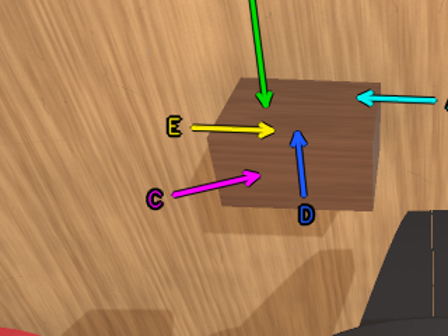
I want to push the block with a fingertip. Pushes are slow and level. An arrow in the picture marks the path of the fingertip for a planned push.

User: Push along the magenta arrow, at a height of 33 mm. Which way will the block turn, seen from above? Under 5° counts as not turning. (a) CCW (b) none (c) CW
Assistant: b
